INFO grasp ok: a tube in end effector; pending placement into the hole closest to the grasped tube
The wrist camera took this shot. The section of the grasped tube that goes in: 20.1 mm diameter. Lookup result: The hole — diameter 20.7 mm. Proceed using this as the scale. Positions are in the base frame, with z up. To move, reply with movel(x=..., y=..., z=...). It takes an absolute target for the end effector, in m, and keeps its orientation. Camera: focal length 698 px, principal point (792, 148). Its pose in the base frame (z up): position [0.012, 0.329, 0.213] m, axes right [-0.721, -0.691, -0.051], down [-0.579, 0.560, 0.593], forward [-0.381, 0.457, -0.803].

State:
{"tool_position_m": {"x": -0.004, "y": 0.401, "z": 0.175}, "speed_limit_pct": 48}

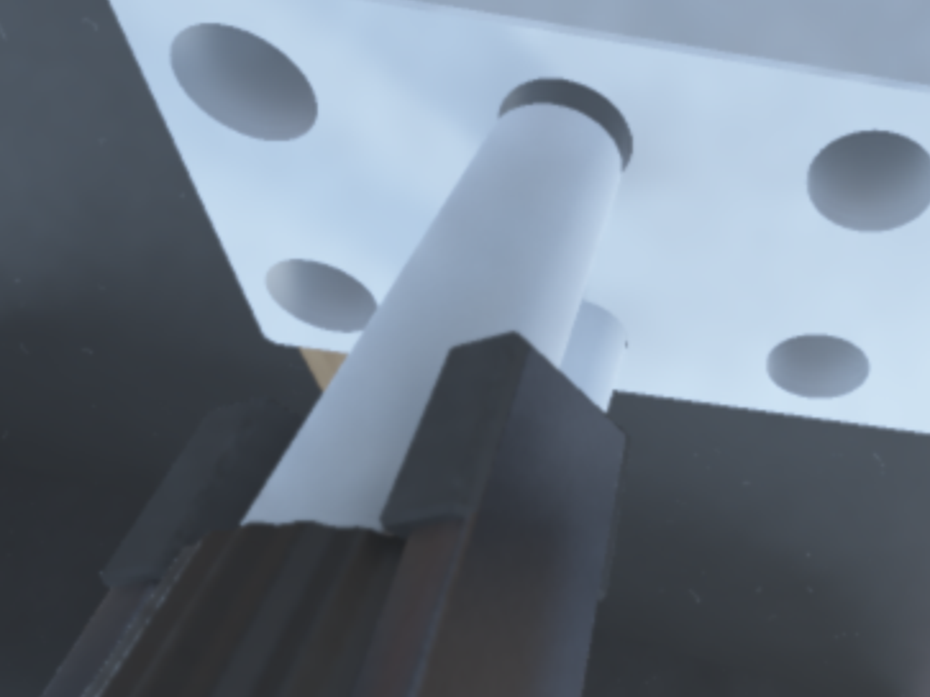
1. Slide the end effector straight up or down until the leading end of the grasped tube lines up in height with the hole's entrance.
movel(x=-0.004, y=0.401, z=0.173)
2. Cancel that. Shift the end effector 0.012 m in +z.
movel(x=-0.004, y=0.401, z=0.187)
